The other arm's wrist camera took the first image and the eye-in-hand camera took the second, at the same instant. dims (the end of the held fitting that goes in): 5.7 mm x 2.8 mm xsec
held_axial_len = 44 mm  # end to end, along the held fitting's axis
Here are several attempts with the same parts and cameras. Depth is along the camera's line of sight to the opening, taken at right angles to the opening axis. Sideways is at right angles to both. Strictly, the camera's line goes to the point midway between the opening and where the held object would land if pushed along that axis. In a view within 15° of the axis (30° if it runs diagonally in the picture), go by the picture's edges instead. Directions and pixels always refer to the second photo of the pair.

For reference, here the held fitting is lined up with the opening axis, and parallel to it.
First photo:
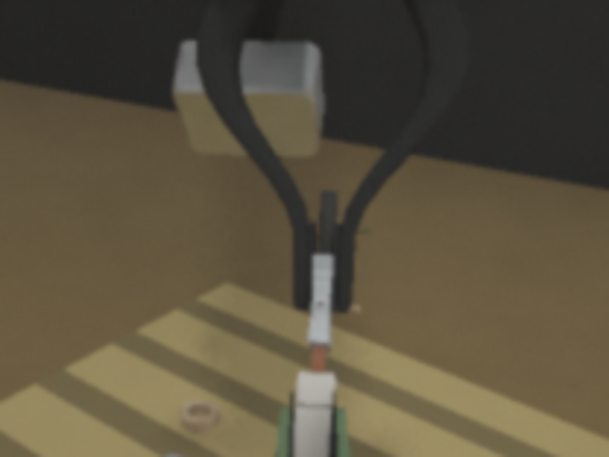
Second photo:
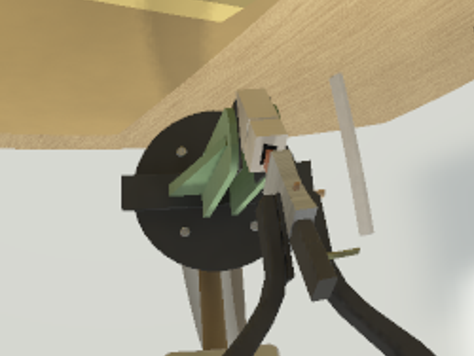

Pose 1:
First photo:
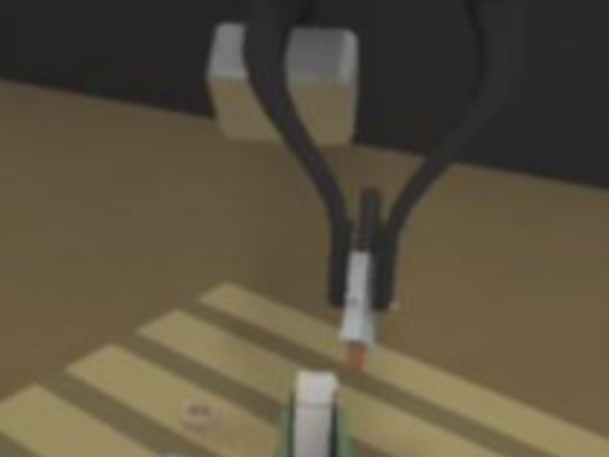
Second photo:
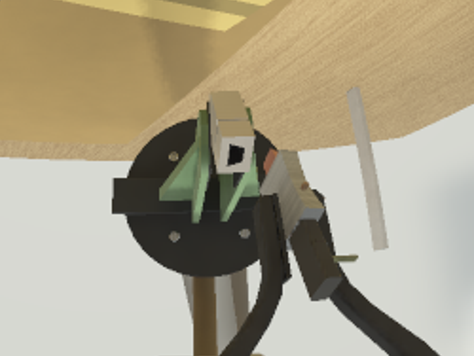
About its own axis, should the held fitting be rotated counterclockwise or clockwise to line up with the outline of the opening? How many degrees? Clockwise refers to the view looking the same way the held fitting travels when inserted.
counterclockwise, 14°
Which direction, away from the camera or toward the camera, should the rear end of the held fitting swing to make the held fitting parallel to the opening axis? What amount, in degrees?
toward, 2°
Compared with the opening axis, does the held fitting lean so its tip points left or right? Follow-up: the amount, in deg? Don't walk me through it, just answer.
left, 2°

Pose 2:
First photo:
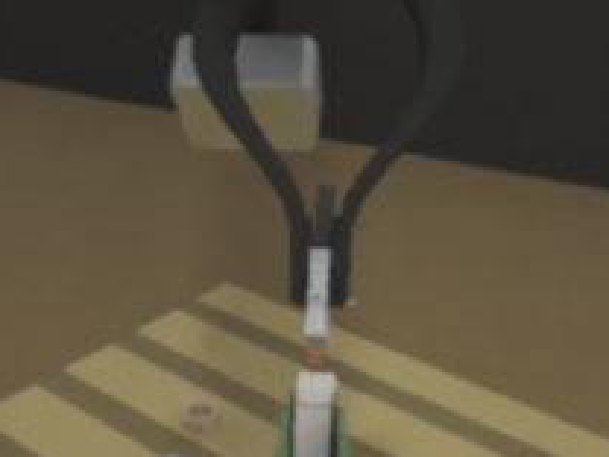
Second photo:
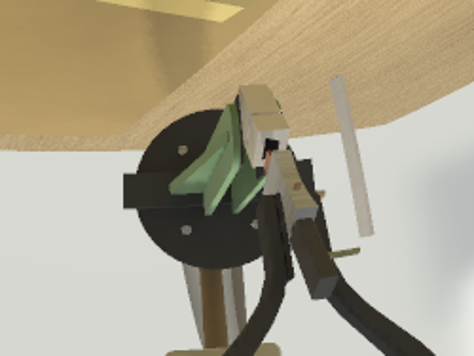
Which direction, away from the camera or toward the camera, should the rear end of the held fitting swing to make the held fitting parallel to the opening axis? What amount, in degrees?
away, 1°
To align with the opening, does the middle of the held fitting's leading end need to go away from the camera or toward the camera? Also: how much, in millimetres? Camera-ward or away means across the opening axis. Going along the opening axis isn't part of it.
toward, 1 mm
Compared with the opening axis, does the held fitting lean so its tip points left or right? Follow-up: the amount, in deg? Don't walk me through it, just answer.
0°

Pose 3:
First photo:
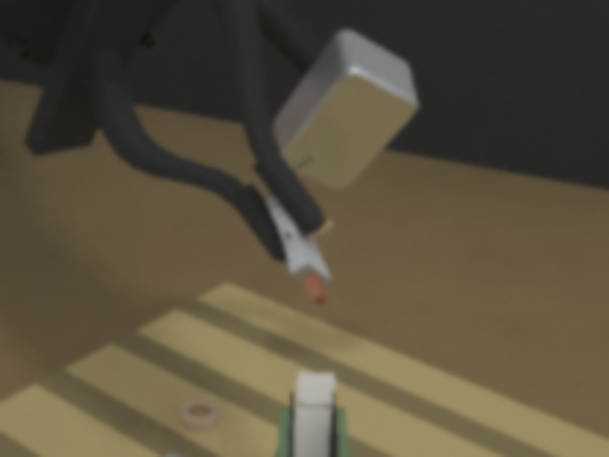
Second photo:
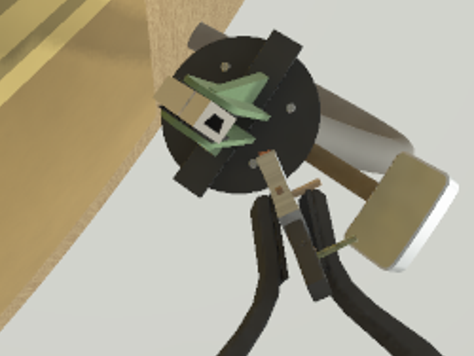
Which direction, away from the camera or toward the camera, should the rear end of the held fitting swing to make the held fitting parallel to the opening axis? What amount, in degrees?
away, 12°
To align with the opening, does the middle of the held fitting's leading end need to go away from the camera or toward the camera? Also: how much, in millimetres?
toward, 6 mm
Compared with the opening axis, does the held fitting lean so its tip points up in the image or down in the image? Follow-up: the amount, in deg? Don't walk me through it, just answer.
up, 22°

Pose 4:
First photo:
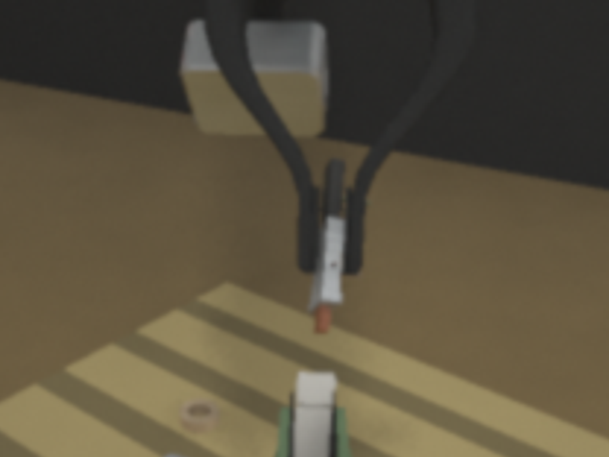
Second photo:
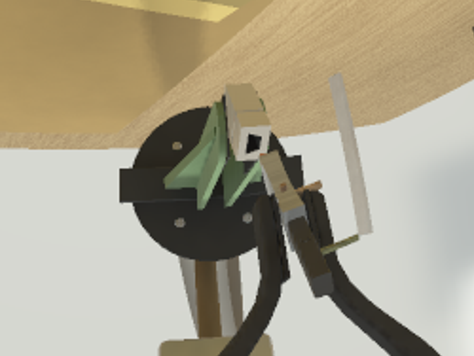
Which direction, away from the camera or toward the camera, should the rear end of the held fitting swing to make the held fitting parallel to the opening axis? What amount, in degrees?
away, 2°
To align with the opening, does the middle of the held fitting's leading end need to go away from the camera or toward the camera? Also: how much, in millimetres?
away, 3 mm
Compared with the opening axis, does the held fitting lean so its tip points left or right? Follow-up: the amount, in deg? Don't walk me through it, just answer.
left, 2°
